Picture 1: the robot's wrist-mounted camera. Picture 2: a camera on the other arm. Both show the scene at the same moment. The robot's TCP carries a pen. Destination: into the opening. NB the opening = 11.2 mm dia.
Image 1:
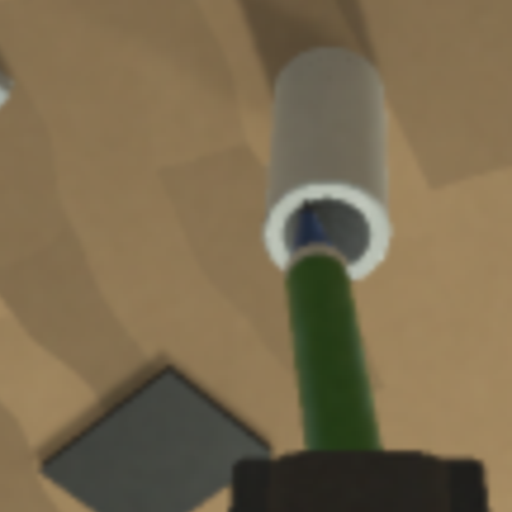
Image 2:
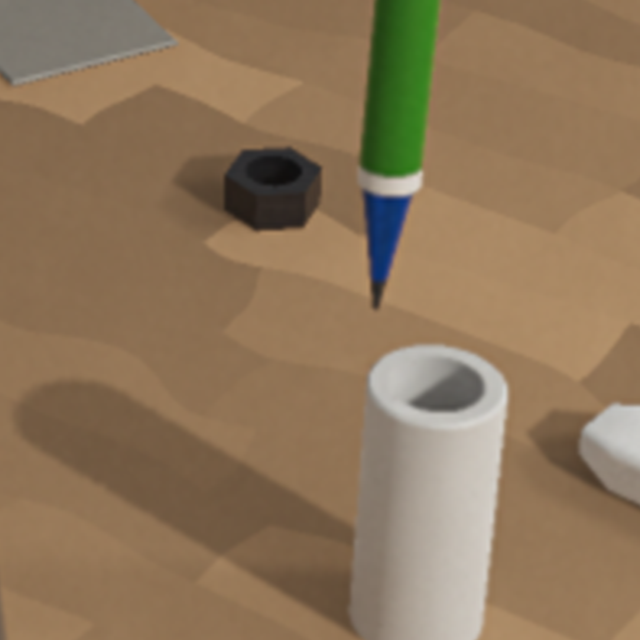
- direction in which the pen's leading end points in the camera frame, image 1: [-0.10, -0.47, 0.88]
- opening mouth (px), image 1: (326, 235)
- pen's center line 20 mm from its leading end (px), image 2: (391, 156)
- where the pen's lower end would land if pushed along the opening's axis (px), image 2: (372, 351)
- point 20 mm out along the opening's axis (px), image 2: (449, 243)
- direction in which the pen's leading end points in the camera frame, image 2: [0.02, 0.89, 0.46]
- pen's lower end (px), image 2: (375, 308)
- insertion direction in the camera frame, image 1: [0.00, -0.54, 0.84]
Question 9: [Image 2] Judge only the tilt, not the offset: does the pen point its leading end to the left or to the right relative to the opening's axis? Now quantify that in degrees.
1 degree left
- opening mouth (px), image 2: (436, 384)
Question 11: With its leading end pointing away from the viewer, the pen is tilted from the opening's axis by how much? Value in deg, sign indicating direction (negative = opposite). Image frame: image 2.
-7
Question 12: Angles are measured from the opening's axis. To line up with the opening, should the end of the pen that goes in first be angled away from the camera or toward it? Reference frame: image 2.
away
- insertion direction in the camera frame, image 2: [0.08, 0.83, 0.56]
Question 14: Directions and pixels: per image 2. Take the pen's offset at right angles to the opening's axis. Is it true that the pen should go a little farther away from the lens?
No
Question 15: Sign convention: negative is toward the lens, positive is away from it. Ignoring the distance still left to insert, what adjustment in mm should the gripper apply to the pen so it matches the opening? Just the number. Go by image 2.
-5.3
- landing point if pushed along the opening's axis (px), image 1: (305, 174)
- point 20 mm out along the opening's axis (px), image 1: (325, 331)
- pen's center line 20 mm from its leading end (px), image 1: (318, 287)
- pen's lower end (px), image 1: (304, 201)
